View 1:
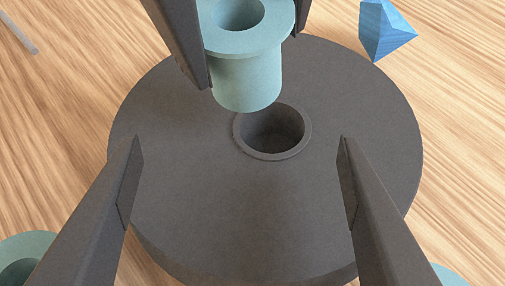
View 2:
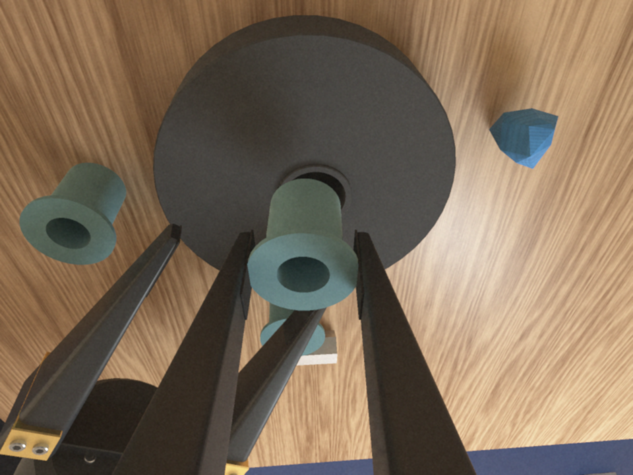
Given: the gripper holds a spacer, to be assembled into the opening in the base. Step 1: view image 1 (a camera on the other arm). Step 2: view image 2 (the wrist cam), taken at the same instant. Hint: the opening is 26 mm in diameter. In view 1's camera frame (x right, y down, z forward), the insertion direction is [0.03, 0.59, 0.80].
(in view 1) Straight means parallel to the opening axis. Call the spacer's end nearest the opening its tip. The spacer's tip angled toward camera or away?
away

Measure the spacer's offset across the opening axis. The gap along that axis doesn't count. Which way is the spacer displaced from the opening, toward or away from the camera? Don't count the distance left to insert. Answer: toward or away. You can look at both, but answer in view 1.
away

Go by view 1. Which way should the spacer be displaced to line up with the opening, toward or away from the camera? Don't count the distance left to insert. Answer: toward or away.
toward

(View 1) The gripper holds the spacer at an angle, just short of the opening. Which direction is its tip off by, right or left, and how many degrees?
Right, 2 degrees

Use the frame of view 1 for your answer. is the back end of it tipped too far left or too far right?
left

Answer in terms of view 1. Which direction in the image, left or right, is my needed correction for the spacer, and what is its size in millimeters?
Right, 9 mm

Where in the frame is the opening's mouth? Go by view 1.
(271, 126)

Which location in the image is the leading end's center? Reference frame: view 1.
(246, 84)

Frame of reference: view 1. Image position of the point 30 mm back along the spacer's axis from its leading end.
(238, 20)

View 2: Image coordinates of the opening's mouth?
(314, 198)

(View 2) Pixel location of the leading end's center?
(305, 207)

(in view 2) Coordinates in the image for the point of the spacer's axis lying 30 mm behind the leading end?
(303, 267)

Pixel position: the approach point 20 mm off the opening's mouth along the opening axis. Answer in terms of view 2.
(317, 229)

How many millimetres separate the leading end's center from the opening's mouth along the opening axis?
19 mm

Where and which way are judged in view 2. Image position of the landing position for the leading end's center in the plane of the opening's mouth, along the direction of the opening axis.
(303, 180)

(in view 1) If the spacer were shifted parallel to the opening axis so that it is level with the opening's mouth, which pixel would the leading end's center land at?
(248, 117)

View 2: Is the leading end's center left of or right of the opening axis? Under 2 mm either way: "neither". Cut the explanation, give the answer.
left
